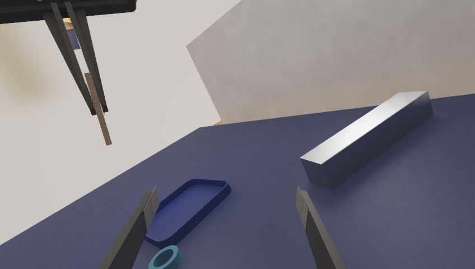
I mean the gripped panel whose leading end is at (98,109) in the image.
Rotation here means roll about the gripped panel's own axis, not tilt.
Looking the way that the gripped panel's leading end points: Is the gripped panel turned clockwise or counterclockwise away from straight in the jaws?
Counterclockwise
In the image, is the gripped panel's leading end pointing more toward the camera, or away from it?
Toward
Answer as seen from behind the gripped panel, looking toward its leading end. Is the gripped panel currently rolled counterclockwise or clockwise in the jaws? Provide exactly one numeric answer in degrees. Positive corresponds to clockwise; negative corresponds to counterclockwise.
-3
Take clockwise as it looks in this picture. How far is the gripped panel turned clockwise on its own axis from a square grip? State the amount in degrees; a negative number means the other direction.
3
